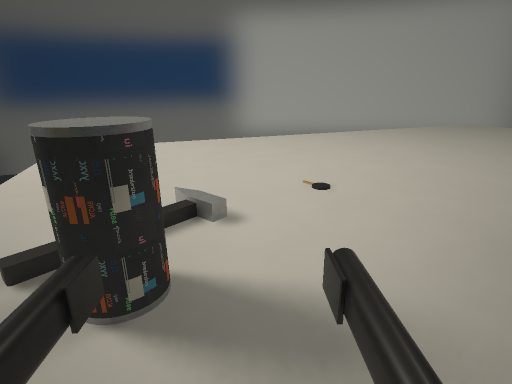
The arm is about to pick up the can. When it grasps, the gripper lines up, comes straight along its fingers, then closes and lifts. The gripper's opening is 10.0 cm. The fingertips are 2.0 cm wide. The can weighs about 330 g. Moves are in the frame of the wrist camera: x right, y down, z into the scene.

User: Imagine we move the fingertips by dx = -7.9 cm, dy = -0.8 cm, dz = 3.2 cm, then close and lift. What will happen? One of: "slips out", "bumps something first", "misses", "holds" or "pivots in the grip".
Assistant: misses

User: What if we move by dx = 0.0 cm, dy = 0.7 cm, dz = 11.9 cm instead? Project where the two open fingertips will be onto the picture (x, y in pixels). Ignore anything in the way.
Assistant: (172, 244) and (292, 240)

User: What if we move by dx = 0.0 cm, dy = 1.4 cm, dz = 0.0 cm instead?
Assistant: (101, 306) and (323, 299)

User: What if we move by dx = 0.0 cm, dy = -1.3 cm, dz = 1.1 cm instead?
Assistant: (113, 241) and (318, 235)

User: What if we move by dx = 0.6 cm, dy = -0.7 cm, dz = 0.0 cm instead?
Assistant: (115, 259) and (336, 252)
